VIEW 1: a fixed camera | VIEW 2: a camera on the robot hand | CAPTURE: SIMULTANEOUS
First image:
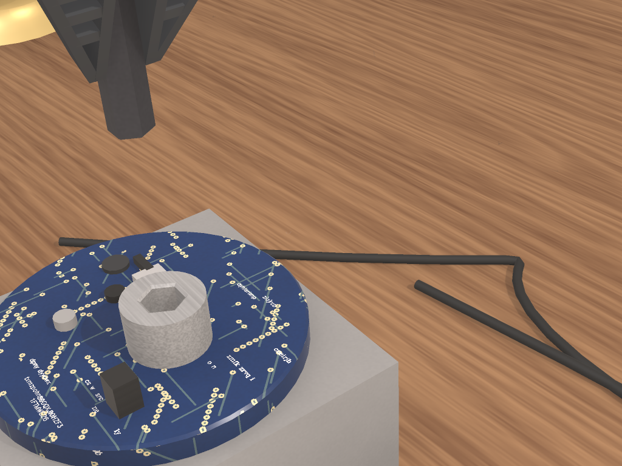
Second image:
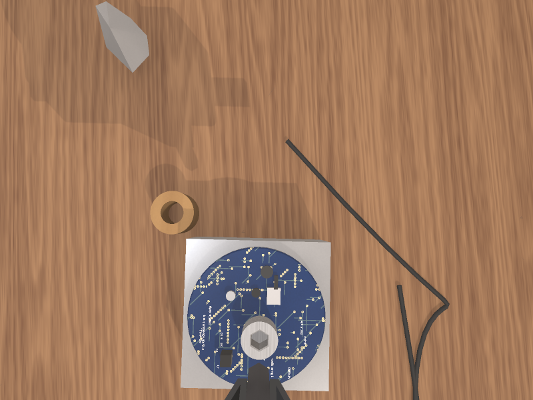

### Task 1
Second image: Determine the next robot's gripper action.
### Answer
It's lined up and straight, so guide it straight in.
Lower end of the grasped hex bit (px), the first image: (132, 130)
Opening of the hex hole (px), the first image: (162, 297)
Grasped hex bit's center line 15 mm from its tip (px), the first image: (118, 57)
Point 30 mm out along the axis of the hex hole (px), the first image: (140, 178)
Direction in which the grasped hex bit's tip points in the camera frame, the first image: [0.06, 0.82, 0.56]
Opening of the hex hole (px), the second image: (259, 340)
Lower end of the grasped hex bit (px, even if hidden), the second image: (258, 373)
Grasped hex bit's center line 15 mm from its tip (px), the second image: (258, 391)
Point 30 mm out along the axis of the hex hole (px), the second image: (258, 363)
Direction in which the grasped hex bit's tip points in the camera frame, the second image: [-0.01, 0.07, 1.00]
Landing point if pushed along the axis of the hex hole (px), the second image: (259, 340)
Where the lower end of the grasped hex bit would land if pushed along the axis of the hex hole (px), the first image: (162, 297)
